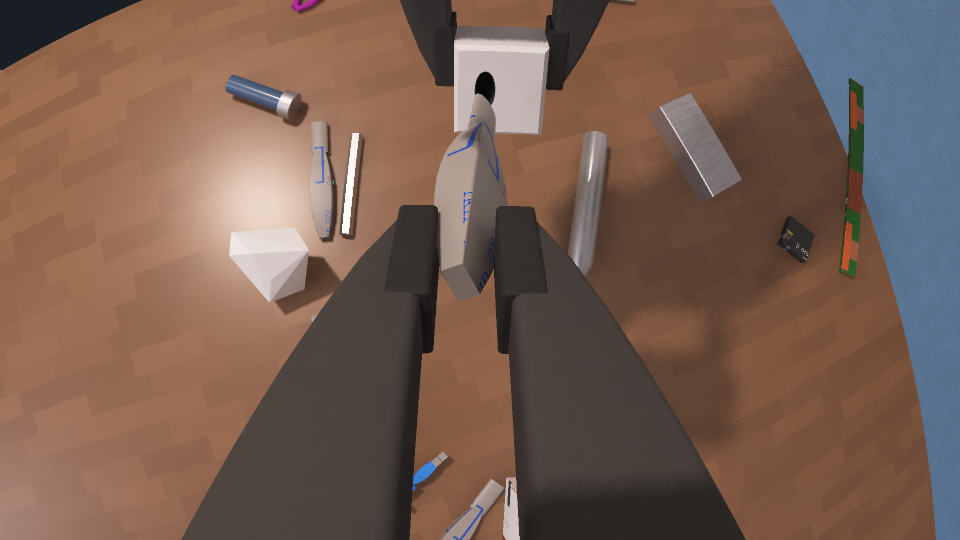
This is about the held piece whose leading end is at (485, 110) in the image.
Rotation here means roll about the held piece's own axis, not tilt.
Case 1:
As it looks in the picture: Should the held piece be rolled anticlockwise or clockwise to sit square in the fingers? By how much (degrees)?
26 degrees clockwise

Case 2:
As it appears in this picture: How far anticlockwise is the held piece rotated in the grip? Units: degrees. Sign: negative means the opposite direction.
26

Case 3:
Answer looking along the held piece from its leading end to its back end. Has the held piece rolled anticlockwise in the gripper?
No

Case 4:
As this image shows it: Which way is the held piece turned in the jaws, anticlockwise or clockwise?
Anticlockwise
